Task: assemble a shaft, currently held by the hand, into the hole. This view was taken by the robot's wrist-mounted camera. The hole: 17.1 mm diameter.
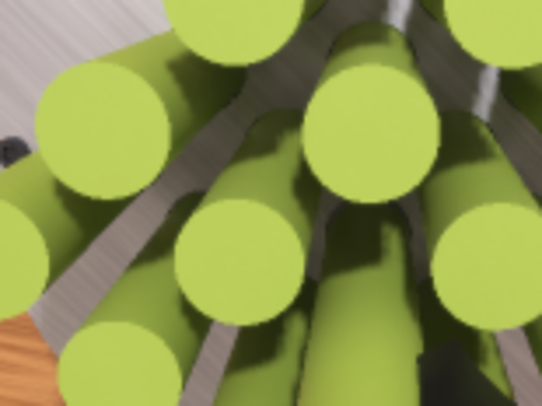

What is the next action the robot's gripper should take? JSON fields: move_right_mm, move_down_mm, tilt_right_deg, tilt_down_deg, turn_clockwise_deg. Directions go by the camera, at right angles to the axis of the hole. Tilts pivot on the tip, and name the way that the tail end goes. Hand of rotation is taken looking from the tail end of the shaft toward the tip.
{"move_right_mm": 0.0, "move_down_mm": 0.0, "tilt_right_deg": 0, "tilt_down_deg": 0, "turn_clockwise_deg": 0}
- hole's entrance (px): (368, 235)
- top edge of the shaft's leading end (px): (368, 200)
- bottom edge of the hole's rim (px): (367, 277)
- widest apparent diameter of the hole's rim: 88 px
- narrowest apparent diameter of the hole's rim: 84 px
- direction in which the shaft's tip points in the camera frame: [0.04, -0.35, 0.94]
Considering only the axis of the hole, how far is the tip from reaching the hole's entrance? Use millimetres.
Unclear when looking along the axis: probably 0 to 14 mm. A side view would settle it.
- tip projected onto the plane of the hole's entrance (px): (368, 235)
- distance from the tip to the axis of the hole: 0.0 mm
